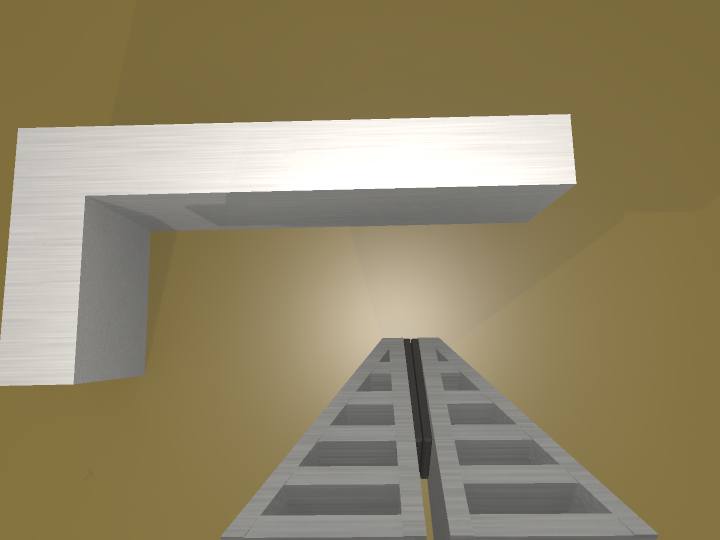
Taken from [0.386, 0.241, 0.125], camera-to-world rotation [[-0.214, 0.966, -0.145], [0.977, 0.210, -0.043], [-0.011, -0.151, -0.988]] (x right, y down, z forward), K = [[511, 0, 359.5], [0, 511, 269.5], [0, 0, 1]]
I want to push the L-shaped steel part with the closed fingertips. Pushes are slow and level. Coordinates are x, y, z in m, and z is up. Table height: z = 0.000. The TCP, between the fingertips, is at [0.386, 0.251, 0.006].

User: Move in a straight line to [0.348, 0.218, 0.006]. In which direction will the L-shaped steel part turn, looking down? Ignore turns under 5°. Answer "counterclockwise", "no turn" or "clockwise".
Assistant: counterclockwise

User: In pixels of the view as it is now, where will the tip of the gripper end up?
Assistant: [305, 171]

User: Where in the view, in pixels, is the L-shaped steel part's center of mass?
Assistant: [250, 208]

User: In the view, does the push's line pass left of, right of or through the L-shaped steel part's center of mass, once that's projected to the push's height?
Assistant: Right of it
